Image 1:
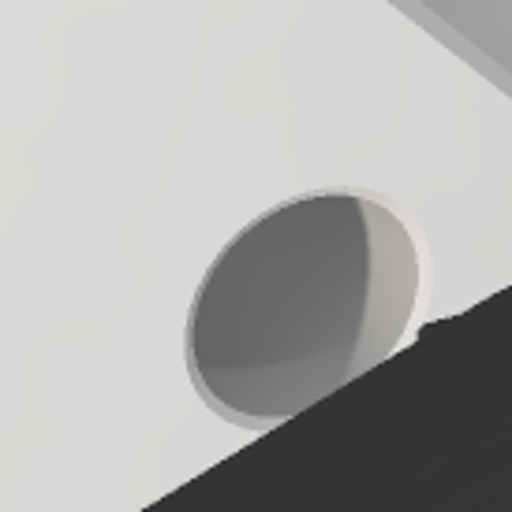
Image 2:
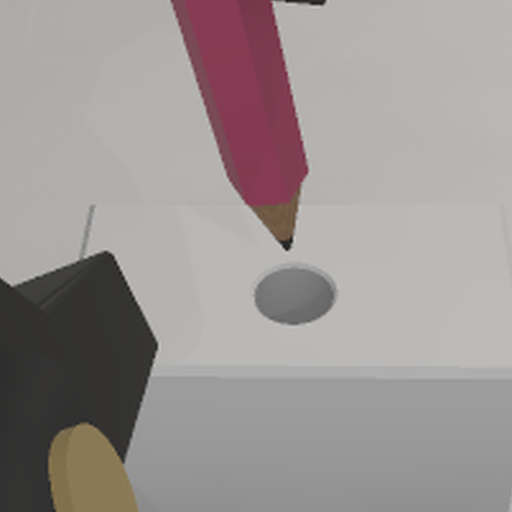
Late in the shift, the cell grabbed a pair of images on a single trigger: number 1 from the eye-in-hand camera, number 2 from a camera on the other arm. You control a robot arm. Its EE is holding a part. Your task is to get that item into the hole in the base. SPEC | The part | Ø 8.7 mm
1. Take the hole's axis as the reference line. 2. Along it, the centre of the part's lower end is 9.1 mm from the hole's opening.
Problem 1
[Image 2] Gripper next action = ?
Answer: Tilt the part's tail end 7 deg to the right and 15 deg further from the camera, pivoting on its leading end. Shift the part 0.6 mm to the right and 1.6 mm further from the camera. Then guide it straight in.
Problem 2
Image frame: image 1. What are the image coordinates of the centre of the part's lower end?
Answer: [424, 334]
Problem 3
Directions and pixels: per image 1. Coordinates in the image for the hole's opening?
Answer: [313, 307]
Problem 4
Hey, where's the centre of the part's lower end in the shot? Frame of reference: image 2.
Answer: [287, 247]
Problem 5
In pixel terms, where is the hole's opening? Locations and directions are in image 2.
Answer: [293, 292]
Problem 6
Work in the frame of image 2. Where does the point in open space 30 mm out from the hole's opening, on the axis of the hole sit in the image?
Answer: [289, 89]
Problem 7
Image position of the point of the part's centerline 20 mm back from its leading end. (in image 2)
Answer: [259, 143]
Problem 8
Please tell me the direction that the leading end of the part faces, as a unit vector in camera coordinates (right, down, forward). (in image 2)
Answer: [0.17, 0.51, 0.84]
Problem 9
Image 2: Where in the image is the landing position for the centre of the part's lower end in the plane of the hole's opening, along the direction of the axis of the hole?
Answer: [289, 302]
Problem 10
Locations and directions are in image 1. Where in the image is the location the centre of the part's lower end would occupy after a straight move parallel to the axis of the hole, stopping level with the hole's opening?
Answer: [348, 281]
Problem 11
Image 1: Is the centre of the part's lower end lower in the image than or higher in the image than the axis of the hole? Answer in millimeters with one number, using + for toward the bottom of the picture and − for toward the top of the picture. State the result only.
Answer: -0.8
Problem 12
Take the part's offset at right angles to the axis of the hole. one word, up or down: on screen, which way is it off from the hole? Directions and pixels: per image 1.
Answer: up
